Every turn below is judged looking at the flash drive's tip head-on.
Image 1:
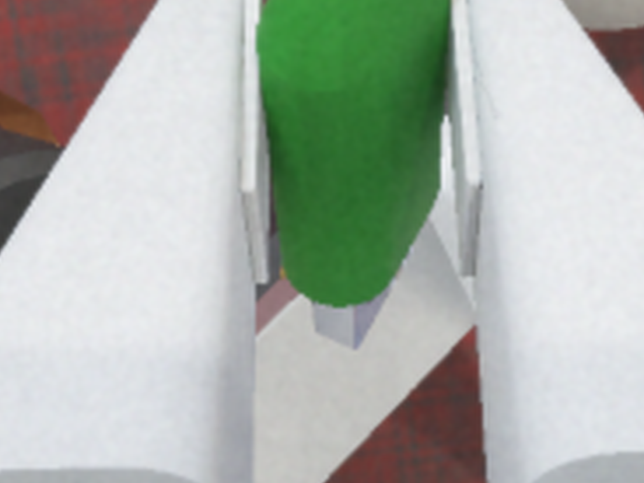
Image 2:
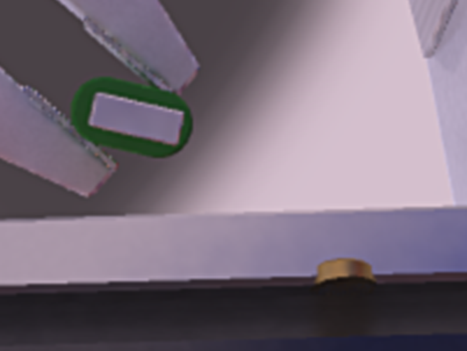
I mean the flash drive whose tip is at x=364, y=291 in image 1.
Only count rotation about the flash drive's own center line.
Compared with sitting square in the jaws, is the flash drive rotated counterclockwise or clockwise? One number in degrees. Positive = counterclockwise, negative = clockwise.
27.9
